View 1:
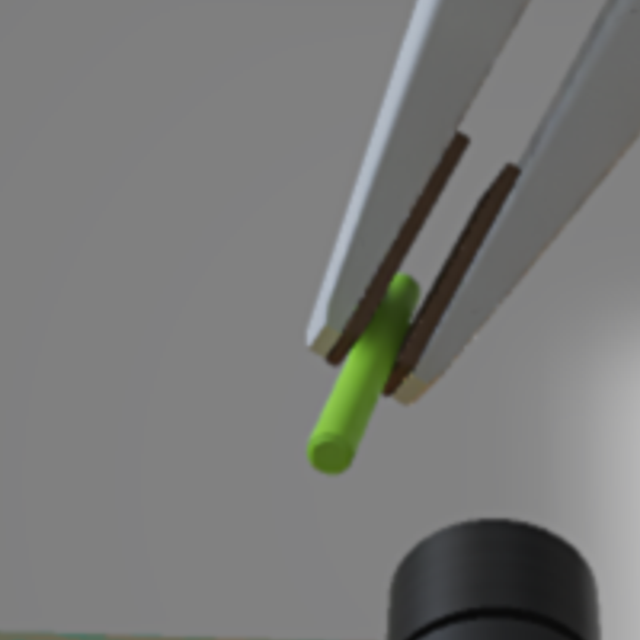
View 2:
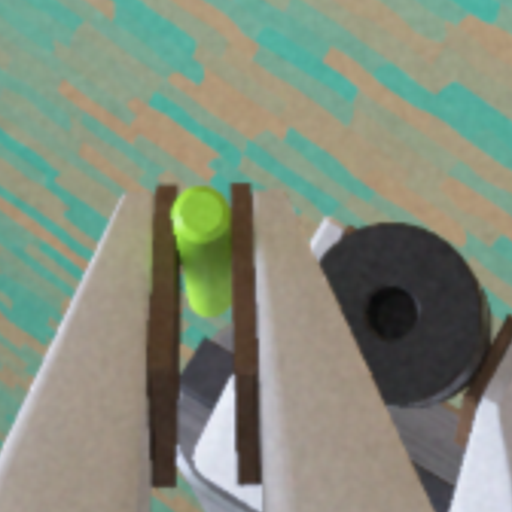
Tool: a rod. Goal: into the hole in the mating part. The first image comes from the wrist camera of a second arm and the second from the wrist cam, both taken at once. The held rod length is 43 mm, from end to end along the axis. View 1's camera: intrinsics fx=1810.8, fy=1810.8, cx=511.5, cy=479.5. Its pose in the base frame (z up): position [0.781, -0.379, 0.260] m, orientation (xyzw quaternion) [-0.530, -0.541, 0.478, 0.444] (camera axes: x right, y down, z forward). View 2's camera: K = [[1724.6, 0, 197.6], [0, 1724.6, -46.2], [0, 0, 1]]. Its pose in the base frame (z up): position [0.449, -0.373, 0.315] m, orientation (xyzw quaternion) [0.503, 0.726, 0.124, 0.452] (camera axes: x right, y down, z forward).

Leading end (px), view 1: (328, 456)
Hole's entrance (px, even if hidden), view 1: (493, 598)
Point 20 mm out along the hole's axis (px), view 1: (492, 470)
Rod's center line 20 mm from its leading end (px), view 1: (366, 371)
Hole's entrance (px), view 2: (391, 312)
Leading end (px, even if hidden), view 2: (210, 295)
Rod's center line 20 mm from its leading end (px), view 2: (206, 262)
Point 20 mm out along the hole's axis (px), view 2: (370, 298)
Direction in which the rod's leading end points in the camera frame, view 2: [0.02, 0.34, 0.94]
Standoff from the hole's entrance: 12.3 mm
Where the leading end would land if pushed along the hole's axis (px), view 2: (233, 304)
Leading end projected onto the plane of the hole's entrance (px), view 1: (319, 536)

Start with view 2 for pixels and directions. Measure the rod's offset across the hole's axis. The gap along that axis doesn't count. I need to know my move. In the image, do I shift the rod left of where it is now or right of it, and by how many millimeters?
Right of it, 17.3 mm

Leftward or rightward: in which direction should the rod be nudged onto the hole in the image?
Rightward

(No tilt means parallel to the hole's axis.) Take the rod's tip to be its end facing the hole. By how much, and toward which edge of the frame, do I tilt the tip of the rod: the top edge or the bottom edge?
4° toward the top edge

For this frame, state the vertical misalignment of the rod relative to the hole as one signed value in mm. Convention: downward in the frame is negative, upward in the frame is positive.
+1.1 mm

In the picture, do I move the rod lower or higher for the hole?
Move it lower in the picture.

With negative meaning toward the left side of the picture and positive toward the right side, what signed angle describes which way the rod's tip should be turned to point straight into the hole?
+11°

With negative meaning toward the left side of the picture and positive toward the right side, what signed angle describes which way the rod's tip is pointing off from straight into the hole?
-11°

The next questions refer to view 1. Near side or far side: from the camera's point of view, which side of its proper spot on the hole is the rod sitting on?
Near side

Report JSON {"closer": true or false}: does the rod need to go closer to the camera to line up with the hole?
{"closer": false}
